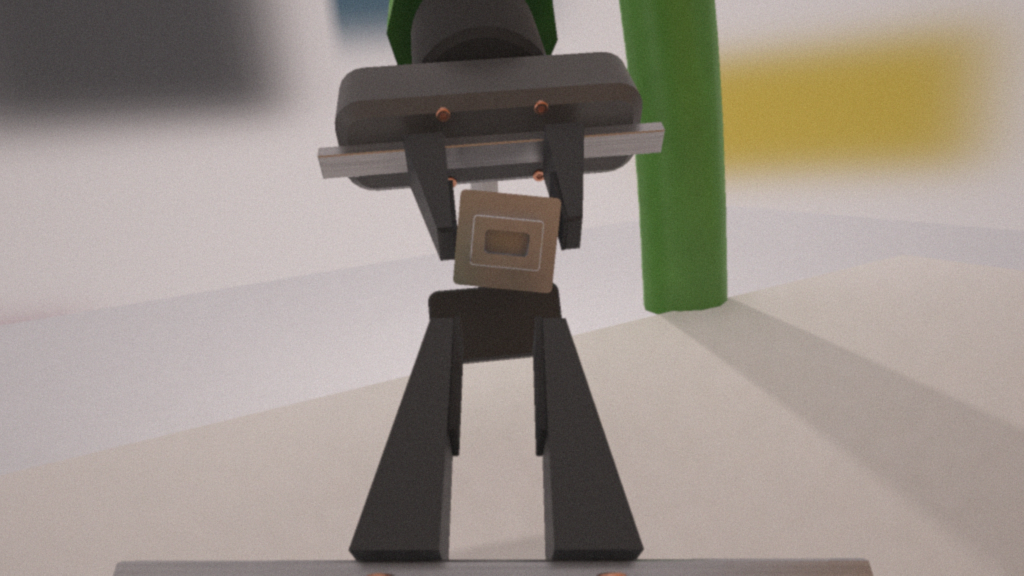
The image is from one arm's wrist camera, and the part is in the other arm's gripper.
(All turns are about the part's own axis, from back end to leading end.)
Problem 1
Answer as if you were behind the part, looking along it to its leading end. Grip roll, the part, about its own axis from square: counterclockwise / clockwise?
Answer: Counterclockwise
